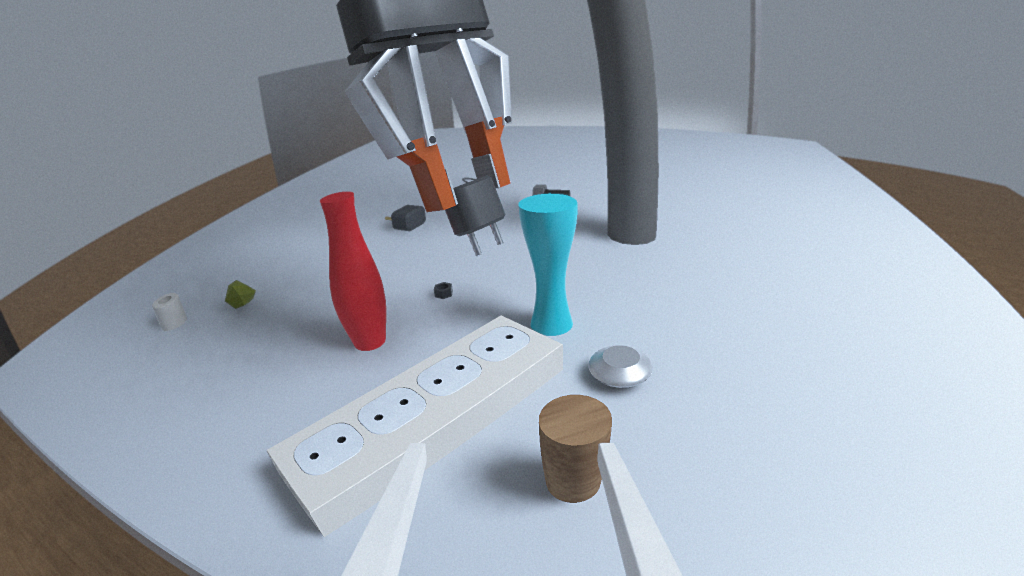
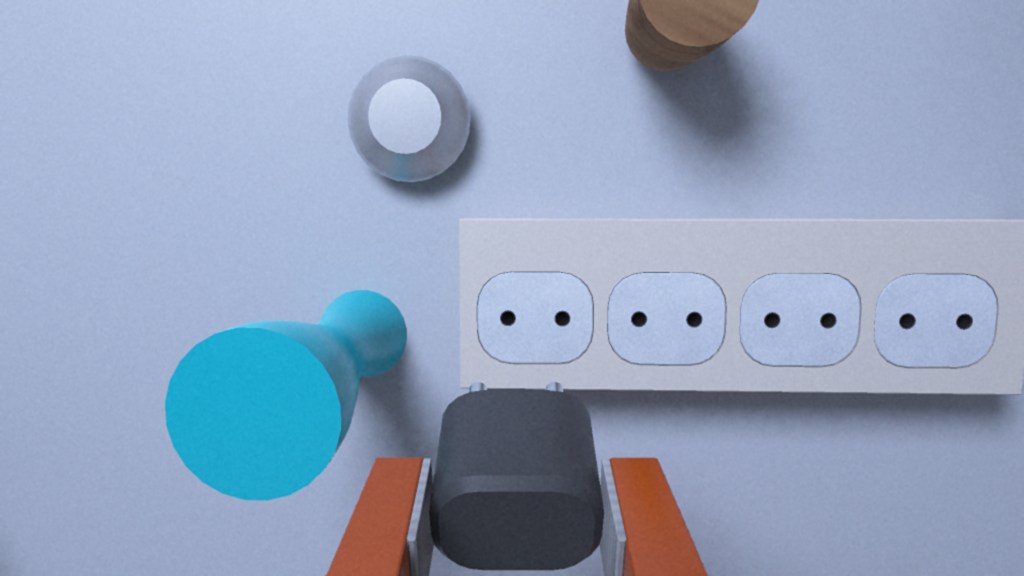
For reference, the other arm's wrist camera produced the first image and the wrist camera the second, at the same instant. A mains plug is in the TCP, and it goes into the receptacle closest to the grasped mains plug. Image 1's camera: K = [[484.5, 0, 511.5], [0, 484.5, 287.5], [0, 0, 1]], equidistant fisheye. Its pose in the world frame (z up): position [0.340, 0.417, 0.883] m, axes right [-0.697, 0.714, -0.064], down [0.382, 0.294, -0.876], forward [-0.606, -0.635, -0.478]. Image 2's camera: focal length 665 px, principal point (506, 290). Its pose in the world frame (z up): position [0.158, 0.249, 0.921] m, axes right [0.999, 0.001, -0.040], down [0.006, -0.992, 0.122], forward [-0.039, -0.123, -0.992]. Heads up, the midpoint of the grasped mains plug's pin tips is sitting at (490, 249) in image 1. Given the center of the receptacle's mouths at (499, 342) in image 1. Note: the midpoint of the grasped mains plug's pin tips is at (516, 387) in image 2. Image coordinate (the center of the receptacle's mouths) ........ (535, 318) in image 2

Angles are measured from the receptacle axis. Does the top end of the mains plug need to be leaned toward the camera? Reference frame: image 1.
Yes
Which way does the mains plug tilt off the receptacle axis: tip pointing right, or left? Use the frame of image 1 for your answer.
Right
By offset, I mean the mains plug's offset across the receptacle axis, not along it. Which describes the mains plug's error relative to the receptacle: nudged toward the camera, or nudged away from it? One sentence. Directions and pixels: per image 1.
It's nudged away from the camera.
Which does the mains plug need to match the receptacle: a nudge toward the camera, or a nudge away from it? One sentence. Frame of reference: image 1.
It needs a nudge toward the camera.
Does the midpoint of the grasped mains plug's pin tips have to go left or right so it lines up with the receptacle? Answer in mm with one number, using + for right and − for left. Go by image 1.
+0.6
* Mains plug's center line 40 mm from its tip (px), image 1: (467, 191)
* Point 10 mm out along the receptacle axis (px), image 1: (498, 330)
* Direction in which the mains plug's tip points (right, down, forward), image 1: [0.35, 0.91, 0.21]
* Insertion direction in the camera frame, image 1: [0.06, 0.88, 0.48]
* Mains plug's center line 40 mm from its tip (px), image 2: (516, 513)
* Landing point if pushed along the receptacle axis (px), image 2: (520, 336)
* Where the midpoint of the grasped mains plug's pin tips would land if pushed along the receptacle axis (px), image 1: (498, 336)
